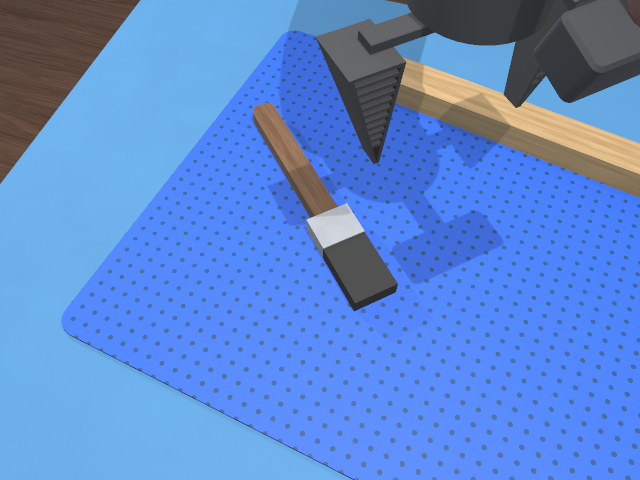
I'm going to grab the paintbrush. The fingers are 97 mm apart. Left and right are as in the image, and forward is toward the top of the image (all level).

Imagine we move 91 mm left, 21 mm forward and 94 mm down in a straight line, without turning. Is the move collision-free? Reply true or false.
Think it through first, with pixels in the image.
Path of the gripper's tip: [443, 127] to [297, 192]
Height above the table: 87 mm to -6 mm
After 123 mm, a finger hits the table at [371, 170].
Answer: false
